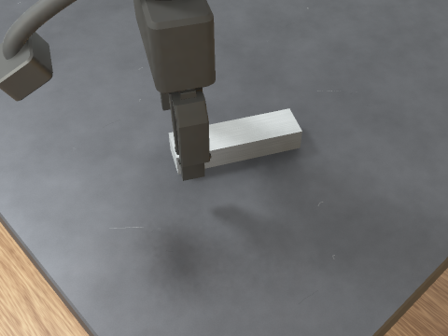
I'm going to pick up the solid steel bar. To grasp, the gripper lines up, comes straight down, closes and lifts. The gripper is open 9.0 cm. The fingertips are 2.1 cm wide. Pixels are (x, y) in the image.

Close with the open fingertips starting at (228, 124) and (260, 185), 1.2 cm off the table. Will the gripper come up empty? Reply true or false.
false
